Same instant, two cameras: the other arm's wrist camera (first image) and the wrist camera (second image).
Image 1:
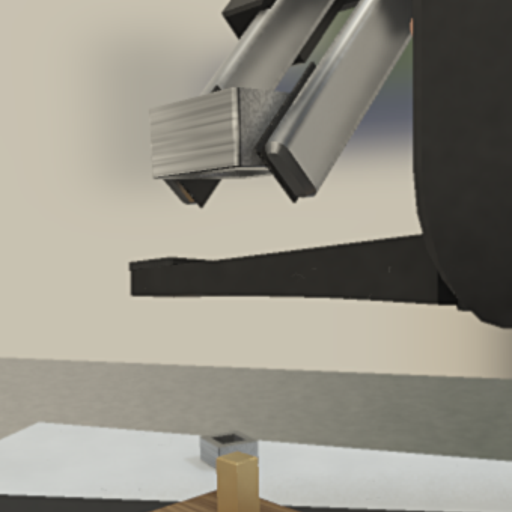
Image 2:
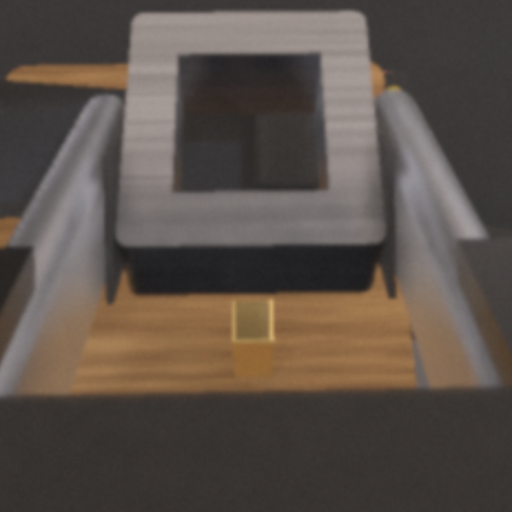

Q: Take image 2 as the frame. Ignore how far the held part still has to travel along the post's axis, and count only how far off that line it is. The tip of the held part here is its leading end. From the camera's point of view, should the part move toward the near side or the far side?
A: Toward the far side.
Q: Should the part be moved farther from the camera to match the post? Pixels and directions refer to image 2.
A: Yes
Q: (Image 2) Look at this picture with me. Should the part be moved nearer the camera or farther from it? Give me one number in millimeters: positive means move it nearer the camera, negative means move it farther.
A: -3 mm
